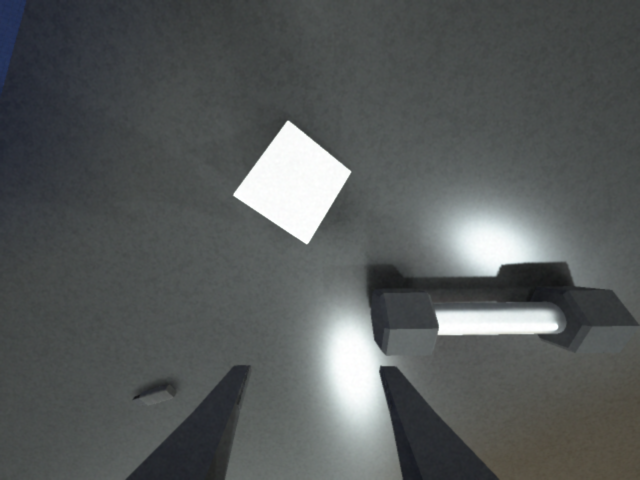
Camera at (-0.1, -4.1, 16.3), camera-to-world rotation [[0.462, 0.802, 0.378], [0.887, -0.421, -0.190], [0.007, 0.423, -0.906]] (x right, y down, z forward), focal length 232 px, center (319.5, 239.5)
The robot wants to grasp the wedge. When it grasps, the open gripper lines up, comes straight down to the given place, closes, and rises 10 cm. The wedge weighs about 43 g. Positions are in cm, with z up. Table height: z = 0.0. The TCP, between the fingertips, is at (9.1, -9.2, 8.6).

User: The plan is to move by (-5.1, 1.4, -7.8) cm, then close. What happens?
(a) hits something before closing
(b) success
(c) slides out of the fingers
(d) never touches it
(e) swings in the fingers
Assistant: c

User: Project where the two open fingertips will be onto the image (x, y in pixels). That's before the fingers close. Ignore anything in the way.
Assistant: (255, 215) and (344, 217)

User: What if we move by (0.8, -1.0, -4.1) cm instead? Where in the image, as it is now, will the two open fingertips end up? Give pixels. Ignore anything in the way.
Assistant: (262, 322) and (355, 323)

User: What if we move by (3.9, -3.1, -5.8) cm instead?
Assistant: (265, 341) and (343, 342)

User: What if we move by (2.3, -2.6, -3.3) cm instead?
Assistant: (251, 356) and (344, 356)

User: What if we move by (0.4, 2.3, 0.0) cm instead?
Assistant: (296, 357) and (427, 358)
